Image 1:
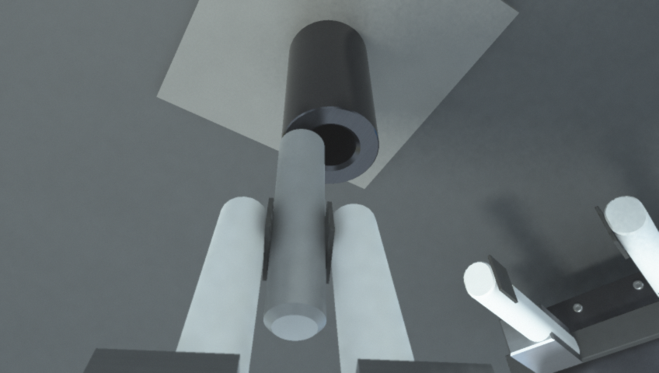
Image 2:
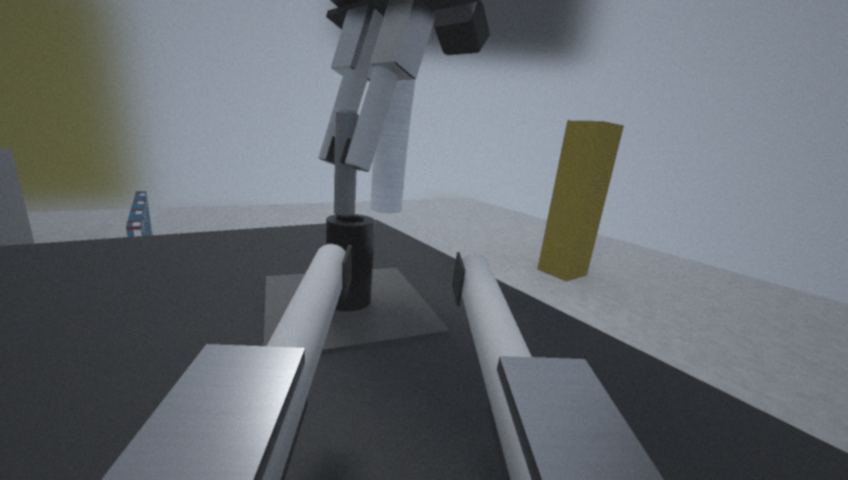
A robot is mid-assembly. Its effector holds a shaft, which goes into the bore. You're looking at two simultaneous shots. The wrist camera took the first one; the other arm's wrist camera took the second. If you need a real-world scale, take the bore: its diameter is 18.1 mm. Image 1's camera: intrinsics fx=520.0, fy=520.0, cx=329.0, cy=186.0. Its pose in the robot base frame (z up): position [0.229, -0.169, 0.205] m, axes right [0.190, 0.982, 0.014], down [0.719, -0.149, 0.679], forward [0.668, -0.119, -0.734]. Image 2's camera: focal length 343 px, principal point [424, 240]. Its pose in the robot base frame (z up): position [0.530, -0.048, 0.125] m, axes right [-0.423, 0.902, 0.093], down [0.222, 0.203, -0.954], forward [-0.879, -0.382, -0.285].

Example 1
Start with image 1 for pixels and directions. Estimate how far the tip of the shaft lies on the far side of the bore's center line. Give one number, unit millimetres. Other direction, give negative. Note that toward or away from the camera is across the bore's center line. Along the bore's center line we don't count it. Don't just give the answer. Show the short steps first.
Image 1: tip at [302, 143], bore at [330, 148]
Image 2: tip at [344, 215], bore at [351, 218]
Let g be the gap along the axis, d the offset away from image 1's camera, and s the offset to the right in image 1
s ≈ -9.6 mm
In image 1 it looks -1.8 mm out along the axis: 0.62 g + 0.78 d + 0.03 s = -1.8
In image 2 it looks 2.2 mm out along the axis: 0.97 g - 0.16 d - 0.18 s = 2.2
Solving: g = 0.1 mm, d = -2.1 mm
Final answer: -2.1
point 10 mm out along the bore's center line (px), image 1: [330, 167]
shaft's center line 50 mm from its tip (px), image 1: [297, 258]
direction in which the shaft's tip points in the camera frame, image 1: [-0.01, -0.68, 0.73]
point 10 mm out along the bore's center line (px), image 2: [351, 204]
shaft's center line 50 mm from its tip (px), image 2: [346, 143]
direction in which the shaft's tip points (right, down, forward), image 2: [-0.09, 0.95, 0.29]
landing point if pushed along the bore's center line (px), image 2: [344, 215]
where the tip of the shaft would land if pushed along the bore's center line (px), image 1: [302, 143]
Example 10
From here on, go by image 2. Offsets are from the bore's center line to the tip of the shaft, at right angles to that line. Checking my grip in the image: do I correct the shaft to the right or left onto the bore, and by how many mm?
Right, 4.7 mm
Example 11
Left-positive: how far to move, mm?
-4.7 mm
